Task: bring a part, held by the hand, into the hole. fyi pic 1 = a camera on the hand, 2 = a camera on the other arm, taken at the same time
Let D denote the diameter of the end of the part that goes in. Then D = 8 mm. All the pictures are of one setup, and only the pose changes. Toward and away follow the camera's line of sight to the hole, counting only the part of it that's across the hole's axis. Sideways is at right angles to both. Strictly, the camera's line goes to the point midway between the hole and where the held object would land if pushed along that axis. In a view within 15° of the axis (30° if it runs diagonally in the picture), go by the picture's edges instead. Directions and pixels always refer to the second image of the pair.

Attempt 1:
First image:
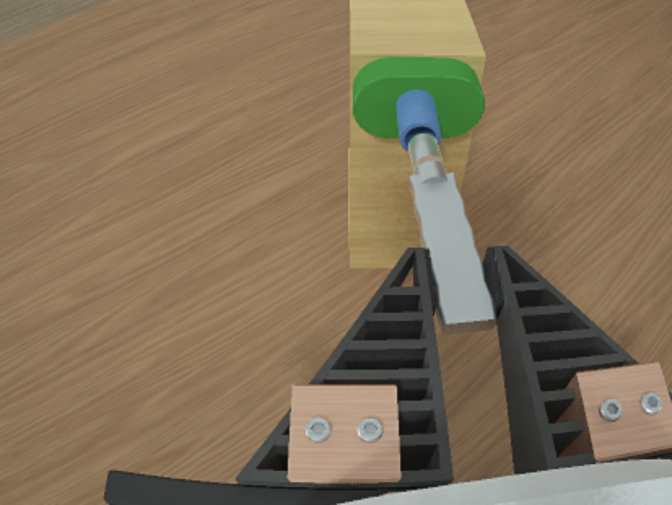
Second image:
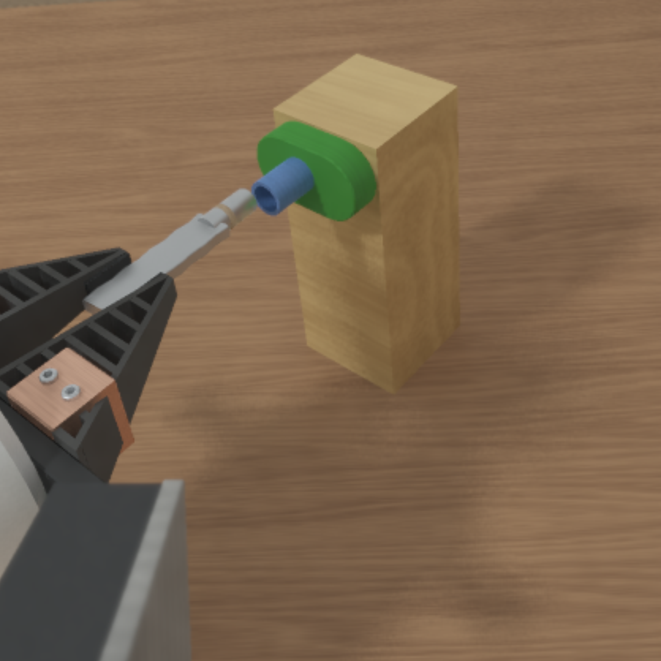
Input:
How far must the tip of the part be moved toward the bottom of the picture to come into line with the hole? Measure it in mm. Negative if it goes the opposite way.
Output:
3.0

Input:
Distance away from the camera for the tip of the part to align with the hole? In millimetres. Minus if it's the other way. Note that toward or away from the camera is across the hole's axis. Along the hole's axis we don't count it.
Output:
2.3

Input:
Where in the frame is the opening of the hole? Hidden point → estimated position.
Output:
[265, 199]

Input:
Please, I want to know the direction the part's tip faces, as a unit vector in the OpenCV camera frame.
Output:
[0.59, -0.48, 0.66]

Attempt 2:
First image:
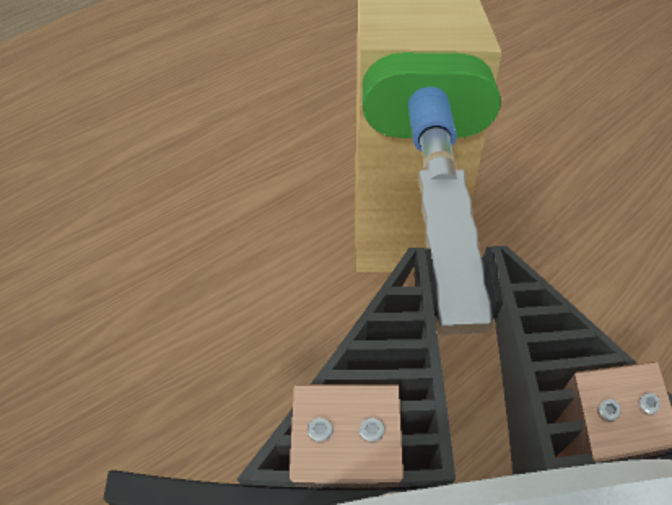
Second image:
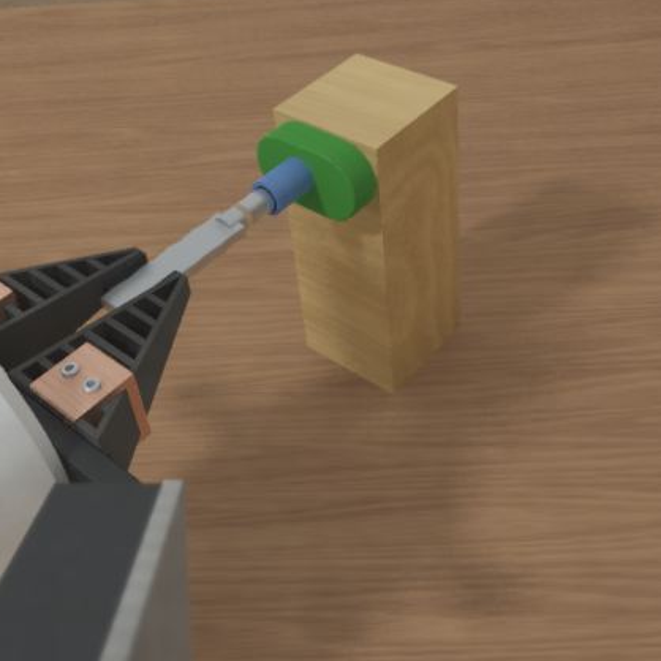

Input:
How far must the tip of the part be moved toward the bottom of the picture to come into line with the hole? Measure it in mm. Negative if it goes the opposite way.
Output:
0.0

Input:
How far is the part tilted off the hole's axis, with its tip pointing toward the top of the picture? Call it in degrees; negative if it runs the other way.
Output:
0

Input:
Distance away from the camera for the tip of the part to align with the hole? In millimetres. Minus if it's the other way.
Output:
0.0

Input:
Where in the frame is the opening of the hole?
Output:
[265, 199]

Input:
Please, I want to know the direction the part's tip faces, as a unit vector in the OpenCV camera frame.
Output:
[0.64, -0.49, 0.59]

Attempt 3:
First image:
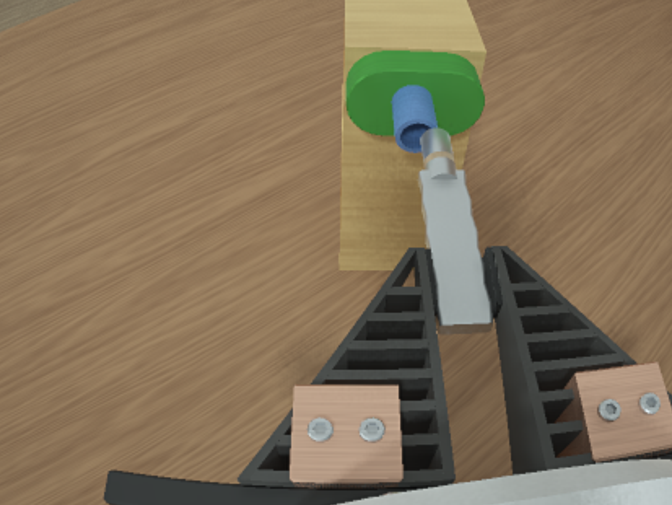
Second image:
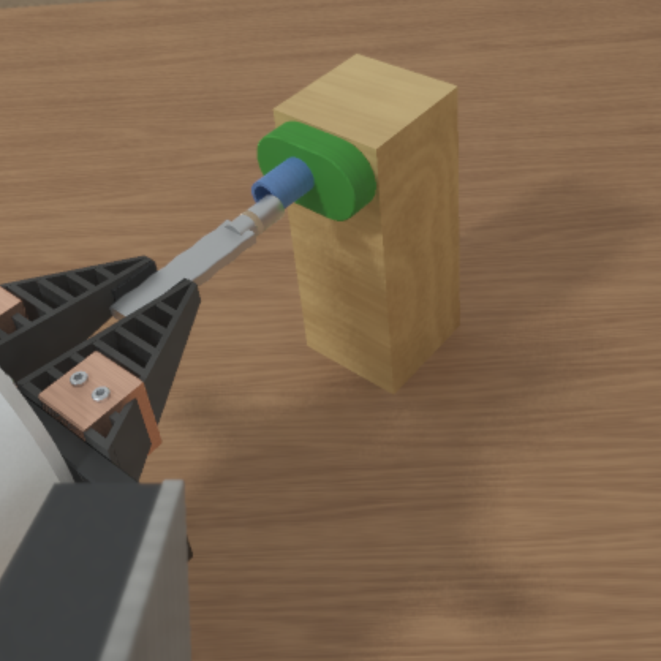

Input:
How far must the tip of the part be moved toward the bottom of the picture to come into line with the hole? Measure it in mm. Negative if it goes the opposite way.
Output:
-3.4

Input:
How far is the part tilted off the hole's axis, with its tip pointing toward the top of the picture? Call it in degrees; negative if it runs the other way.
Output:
0

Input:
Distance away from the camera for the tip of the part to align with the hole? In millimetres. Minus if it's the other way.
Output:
3.4

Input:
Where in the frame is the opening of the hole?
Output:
[265, 199]

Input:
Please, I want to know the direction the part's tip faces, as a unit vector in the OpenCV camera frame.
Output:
[0.64, -0.49, 0.59]

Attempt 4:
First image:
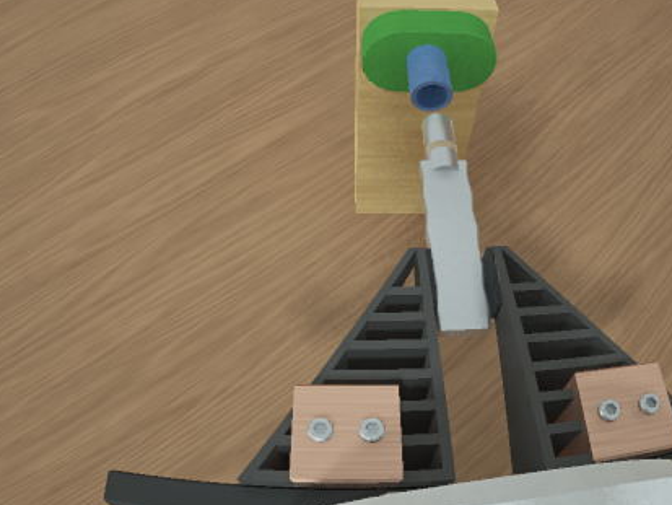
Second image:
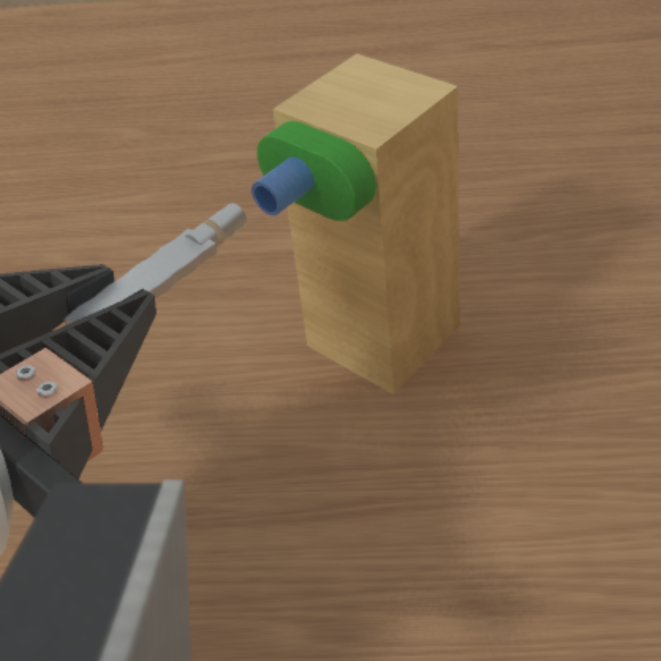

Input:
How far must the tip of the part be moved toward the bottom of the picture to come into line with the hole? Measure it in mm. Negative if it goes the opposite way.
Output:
1.2

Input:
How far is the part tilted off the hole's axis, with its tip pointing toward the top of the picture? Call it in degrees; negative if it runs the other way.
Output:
0

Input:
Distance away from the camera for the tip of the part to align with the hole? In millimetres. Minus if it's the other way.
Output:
1.1

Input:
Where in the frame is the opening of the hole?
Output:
[265, 199]

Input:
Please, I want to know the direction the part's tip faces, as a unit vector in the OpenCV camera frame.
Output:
[0.64, -0.49, 0.59]
